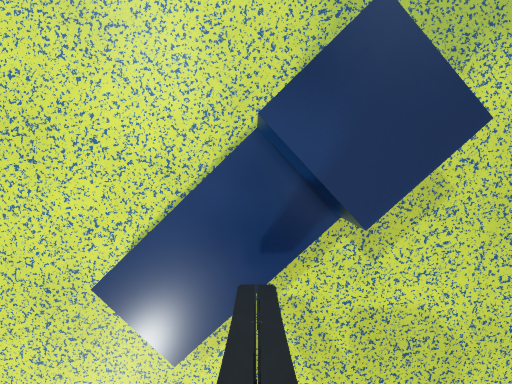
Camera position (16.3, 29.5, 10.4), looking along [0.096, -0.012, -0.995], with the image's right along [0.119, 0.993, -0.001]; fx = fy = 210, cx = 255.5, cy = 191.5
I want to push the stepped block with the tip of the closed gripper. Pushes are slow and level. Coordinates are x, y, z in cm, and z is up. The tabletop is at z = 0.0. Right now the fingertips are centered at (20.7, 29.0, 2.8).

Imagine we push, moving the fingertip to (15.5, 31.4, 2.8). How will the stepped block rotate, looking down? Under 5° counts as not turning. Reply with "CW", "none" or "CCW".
none

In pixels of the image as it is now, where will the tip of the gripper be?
(306, 141)

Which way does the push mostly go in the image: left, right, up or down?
up

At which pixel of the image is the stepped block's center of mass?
(282, 188)

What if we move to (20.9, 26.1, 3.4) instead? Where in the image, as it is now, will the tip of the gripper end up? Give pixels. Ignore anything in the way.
(176, 310)

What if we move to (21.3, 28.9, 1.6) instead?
(256, 287)
